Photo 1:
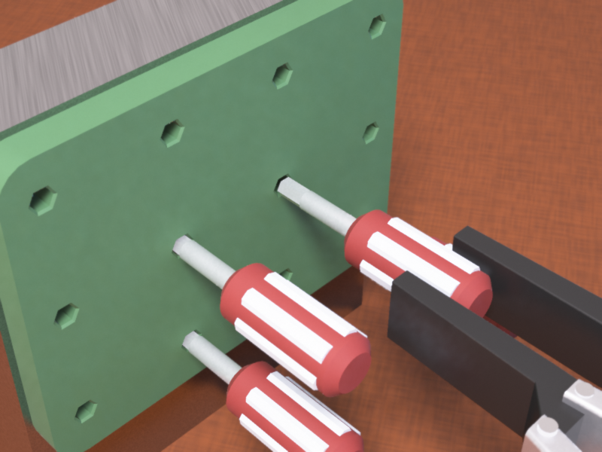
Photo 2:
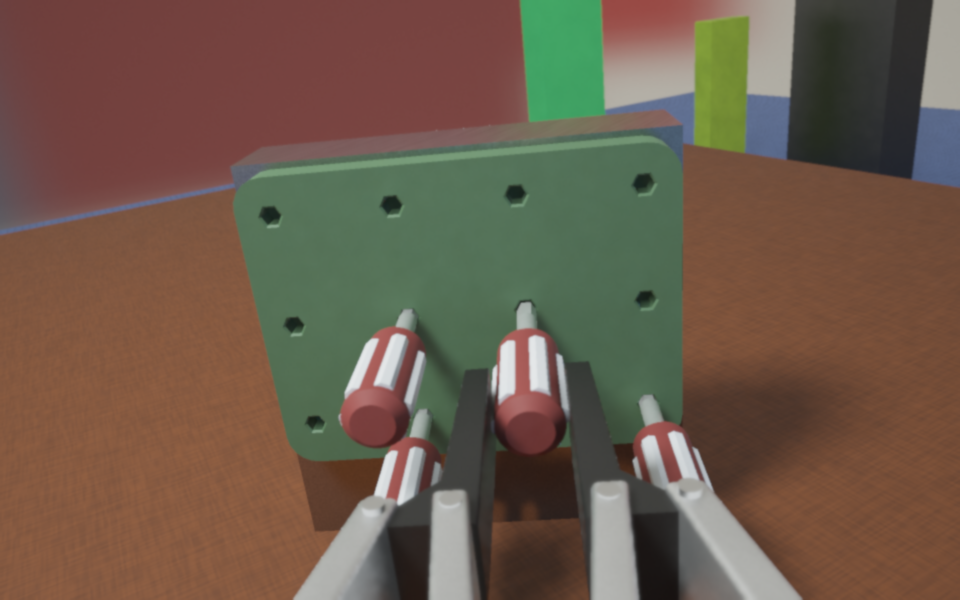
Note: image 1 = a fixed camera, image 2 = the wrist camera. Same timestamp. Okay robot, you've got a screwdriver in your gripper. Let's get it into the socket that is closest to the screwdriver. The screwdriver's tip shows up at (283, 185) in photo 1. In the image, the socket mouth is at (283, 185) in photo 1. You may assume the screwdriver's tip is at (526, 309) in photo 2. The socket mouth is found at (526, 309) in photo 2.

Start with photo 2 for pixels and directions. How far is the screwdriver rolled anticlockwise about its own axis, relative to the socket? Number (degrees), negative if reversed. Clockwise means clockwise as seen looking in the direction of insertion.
0
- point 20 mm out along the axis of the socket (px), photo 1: (329, 214)
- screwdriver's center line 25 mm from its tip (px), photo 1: (342, 222)
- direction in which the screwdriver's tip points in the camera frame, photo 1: [-0.71, -0.46, 0.54]
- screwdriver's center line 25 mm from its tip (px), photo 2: (527, 341)
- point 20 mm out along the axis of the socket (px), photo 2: (526, 334)
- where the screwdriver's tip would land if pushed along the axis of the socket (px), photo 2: (526, 309)
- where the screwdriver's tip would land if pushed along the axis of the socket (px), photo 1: (283, 185)
